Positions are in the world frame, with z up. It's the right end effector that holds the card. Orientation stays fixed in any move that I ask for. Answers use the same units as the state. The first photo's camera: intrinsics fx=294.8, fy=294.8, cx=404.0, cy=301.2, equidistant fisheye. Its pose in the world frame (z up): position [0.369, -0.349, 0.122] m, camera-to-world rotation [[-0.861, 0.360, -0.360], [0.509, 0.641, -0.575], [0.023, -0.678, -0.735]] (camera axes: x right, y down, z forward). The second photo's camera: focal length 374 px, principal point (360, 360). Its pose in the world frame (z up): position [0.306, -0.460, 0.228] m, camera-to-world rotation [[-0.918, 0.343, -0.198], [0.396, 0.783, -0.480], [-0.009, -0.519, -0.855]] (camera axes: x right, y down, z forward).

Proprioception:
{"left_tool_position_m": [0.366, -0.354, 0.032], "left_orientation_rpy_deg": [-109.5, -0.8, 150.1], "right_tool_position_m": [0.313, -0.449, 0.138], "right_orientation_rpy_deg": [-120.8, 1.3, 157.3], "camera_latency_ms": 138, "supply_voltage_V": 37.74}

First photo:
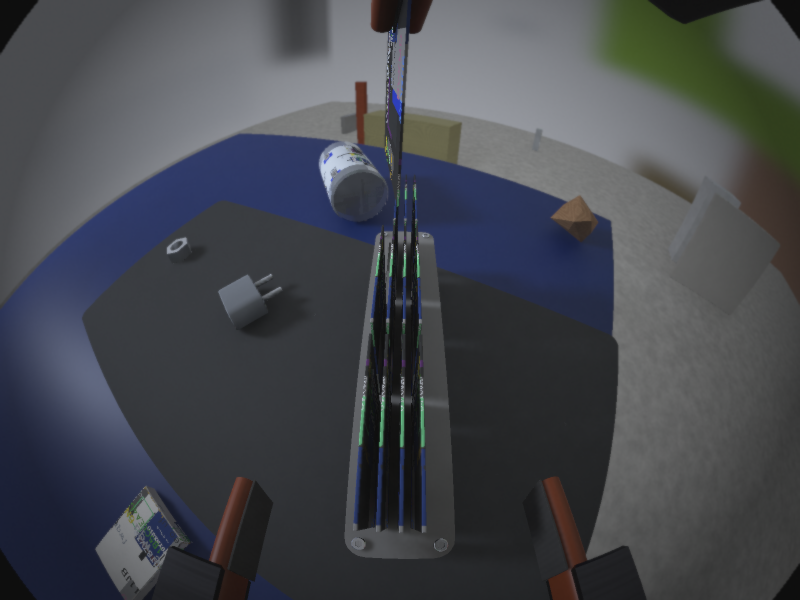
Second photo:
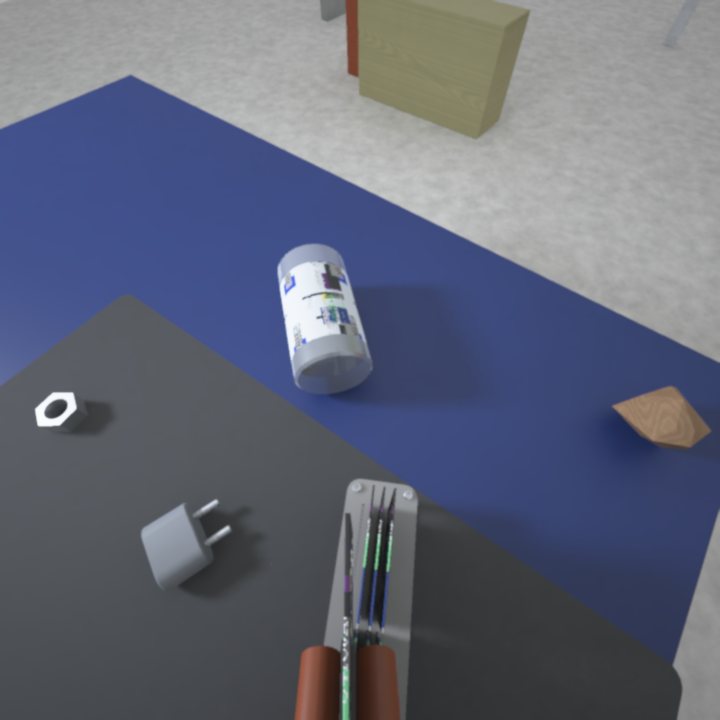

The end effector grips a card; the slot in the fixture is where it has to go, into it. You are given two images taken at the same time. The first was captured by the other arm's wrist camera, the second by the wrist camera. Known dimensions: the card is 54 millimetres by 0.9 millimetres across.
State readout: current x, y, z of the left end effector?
[0.366, -0.354, 0.032]
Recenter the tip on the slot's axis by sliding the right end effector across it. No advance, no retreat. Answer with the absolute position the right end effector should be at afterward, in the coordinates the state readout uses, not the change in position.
[0.303, -0.471, 0.138]
